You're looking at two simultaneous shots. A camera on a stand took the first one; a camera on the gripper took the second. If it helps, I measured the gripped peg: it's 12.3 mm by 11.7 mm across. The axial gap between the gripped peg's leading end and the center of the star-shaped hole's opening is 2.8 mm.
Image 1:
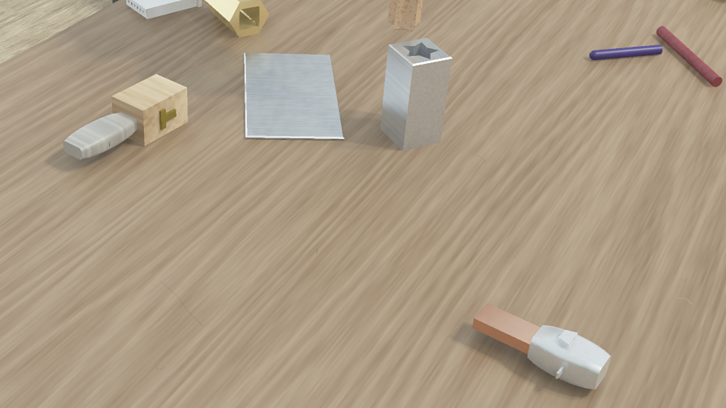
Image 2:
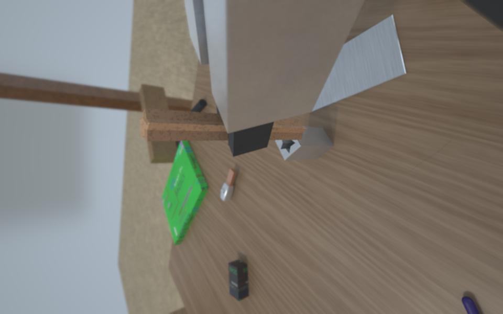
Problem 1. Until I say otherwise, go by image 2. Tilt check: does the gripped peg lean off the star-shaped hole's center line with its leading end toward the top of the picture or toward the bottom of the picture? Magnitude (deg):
up, 2°

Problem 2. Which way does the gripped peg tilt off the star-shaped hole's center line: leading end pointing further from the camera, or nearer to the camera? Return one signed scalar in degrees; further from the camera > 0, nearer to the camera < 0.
1

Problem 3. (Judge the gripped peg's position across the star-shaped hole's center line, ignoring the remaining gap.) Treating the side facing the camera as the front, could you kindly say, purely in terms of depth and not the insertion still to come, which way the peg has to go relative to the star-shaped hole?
Toward the back

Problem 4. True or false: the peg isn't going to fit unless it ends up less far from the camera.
False

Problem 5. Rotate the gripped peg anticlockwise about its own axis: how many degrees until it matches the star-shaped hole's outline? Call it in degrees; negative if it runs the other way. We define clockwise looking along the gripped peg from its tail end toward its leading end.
-5

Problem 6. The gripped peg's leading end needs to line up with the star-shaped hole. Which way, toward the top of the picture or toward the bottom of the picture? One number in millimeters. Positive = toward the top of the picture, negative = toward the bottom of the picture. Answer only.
-8.6

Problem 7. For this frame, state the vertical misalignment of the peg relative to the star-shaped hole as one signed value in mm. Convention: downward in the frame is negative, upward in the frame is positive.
+8.6 mm
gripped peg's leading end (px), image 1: [403, 26]
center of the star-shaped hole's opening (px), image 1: [420, 50]
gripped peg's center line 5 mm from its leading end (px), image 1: [405, 14]
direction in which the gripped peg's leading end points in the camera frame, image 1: [-0.11, 0.82, 0.56]
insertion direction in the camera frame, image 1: [-0.08, 0.82, 0.57]
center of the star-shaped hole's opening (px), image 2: [287, 142]
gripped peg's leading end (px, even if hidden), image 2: [299, 130]
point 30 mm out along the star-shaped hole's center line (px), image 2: [251, 141]
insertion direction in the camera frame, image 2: [0.79, -0.01, 0.62]
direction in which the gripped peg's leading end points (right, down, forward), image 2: [0.78, -0.05, 0.63]
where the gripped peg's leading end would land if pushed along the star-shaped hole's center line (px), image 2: [302, 130]
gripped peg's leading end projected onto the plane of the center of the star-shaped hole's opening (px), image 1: [402, 33]

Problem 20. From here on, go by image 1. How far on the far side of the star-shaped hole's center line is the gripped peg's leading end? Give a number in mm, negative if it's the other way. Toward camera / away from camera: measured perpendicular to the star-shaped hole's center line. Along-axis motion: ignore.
13.3
